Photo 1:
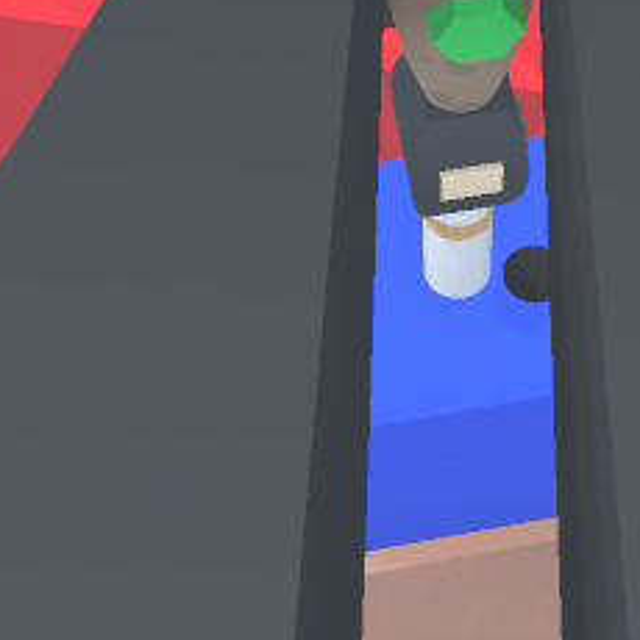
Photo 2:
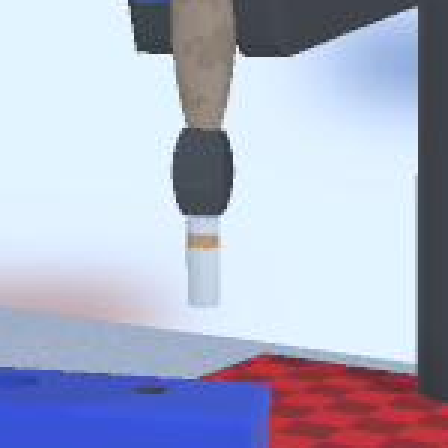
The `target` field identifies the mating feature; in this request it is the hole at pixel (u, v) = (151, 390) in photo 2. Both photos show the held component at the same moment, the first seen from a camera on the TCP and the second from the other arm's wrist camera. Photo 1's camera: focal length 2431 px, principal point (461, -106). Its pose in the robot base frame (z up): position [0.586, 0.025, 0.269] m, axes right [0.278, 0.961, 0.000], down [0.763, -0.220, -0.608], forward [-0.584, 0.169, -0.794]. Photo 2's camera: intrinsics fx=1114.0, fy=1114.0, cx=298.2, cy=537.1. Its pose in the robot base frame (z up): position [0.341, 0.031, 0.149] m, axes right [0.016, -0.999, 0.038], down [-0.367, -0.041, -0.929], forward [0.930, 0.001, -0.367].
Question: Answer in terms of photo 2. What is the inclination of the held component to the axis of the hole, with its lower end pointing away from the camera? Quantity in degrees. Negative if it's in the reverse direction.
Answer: -0.8

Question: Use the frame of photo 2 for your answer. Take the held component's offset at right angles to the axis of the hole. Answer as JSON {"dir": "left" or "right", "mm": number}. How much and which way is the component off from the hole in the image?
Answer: {"dir": "right", "mm": 7.7}

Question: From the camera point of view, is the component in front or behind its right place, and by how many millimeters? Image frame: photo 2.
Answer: Behind, 3.6 mm
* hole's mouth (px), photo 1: (534, 273)
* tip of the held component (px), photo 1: (457, 269)
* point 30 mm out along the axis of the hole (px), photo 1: (545, 50)
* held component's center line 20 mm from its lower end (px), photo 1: (459, 118)
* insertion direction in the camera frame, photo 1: [0.00, 0.61, 0.79]
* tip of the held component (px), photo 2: (203, 304)
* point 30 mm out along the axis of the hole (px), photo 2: (148, 179)
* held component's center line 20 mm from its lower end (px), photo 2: (203, 163)
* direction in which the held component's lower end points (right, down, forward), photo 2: [-0.03, 0.93, 0.35]
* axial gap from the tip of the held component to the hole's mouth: 12.1 mm
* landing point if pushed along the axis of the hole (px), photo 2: (202, 384)
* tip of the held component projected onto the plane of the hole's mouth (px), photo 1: (457, 349)

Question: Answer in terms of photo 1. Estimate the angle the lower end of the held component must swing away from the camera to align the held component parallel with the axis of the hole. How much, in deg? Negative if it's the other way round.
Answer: -0.7
